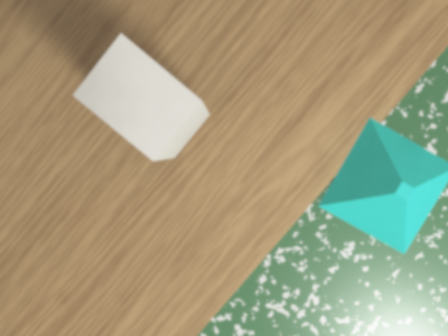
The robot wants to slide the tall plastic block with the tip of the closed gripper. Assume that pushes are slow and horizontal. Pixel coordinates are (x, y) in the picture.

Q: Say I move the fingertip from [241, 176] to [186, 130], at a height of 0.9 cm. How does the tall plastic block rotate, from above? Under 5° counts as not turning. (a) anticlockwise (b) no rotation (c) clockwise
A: b
